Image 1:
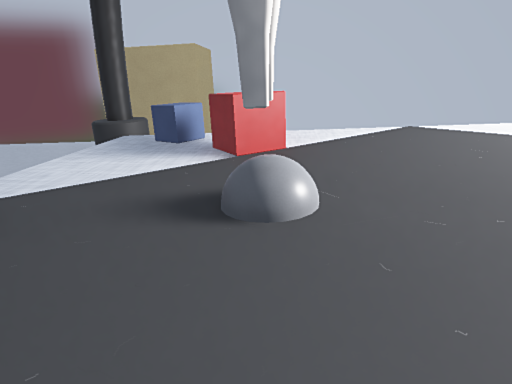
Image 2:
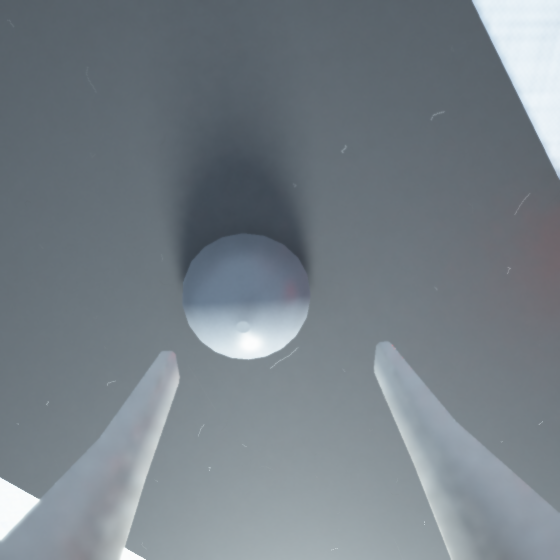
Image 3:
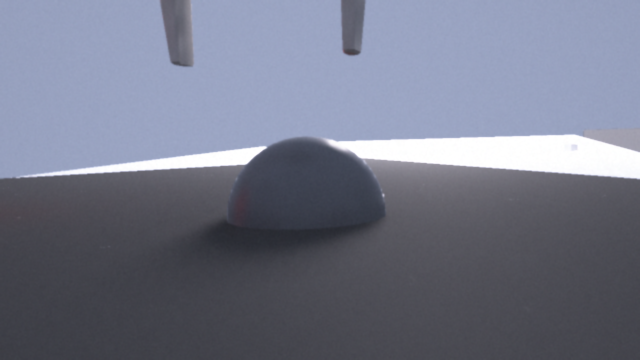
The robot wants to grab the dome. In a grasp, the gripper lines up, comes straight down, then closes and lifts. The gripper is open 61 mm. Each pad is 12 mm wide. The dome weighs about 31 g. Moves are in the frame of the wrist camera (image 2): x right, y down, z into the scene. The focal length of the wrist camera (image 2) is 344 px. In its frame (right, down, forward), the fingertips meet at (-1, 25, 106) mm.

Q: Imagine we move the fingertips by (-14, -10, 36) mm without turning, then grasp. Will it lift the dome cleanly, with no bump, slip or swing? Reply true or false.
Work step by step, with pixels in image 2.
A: Open fingertips: (170, 319) and (317, 313)
Their height above the table: 20 mm
Way in: clear.
The fingers overlap it by 10 mm from their tips.
They meet a corner or a slope.
That's too steep for friction to hold.
Answer: false

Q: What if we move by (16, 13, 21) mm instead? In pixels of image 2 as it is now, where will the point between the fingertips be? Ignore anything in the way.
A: (320, 383)

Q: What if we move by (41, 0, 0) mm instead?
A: (410, 361)

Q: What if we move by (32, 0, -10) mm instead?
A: (392, 370)

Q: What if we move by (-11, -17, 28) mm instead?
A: (249, 301)
